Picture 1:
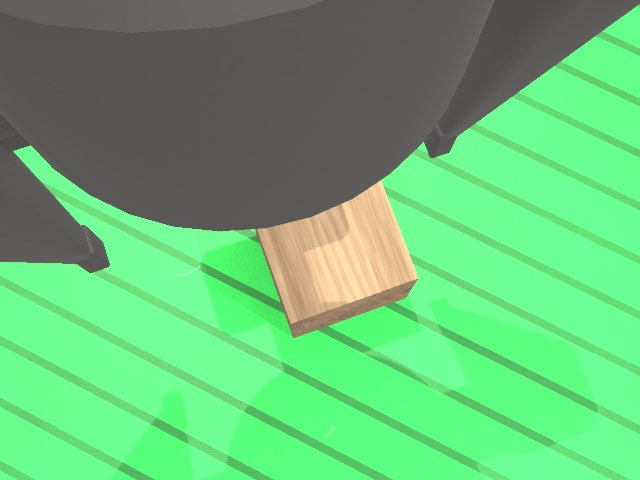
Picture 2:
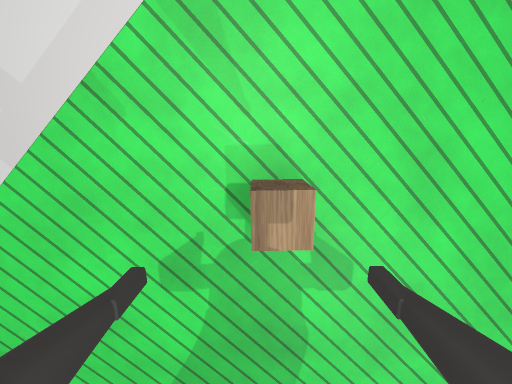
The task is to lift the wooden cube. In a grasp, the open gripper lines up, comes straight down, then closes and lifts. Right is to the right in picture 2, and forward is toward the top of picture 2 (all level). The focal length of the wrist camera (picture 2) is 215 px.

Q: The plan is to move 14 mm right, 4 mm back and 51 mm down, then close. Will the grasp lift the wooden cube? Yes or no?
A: No

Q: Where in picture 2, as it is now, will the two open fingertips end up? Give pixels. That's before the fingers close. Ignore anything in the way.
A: [212, 230] and [348, 229]

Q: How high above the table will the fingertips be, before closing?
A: 53 mm

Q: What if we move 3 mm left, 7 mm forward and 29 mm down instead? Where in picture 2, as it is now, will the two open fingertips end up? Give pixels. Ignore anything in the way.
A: [168, 227] and [334, 226]

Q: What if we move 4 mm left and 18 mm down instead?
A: [157, 251] and [338, 250]

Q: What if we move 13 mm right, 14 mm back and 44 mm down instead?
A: [209, 250] and [349, 250]

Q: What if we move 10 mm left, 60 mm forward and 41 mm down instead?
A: [155, 119] and [320, 118]
